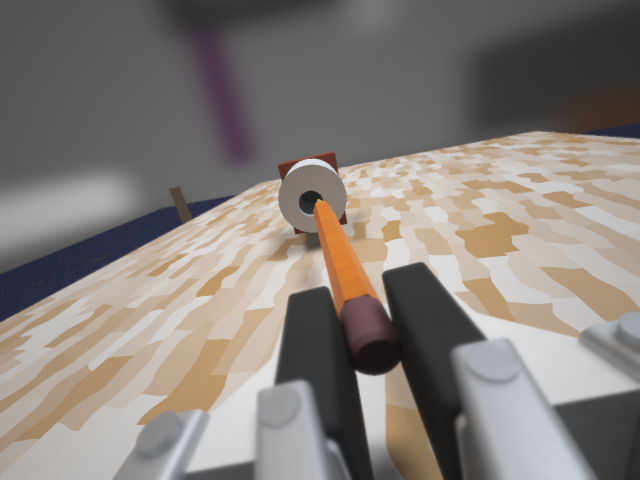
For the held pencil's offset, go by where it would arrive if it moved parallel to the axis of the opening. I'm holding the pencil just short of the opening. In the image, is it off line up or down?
up

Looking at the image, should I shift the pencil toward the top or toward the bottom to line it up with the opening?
Shift it toward the bottom of the image.

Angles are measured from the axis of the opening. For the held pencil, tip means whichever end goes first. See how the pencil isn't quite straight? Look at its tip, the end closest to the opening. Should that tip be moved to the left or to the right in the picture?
Right

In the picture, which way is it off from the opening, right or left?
right

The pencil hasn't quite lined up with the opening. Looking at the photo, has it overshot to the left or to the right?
It has overshot to the right.
